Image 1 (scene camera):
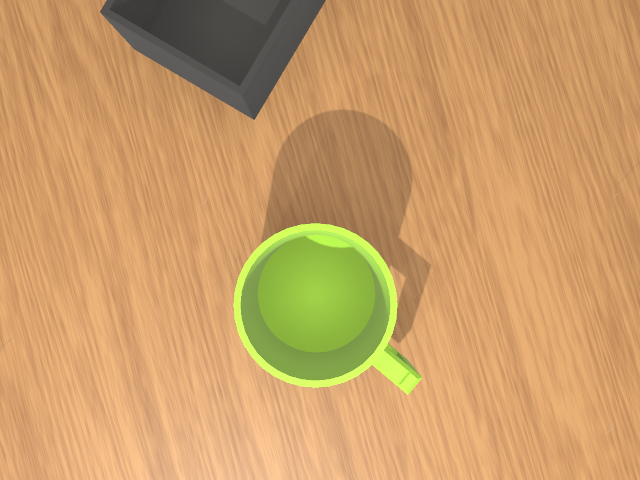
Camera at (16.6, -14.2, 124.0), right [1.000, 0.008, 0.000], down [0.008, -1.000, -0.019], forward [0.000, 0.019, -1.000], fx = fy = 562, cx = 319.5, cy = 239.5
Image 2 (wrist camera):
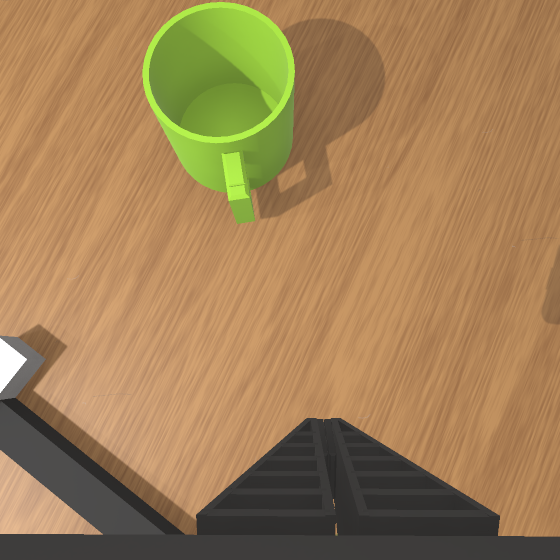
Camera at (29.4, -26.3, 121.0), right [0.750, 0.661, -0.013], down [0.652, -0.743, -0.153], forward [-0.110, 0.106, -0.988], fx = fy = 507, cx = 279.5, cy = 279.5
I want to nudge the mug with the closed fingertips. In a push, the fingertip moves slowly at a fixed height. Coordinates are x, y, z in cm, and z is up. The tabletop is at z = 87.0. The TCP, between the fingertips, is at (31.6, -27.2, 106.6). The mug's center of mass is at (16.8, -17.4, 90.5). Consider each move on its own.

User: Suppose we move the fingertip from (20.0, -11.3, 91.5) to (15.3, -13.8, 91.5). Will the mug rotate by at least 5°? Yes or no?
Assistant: Yes

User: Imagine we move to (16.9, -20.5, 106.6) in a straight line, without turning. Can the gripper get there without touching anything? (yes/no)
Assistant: yes
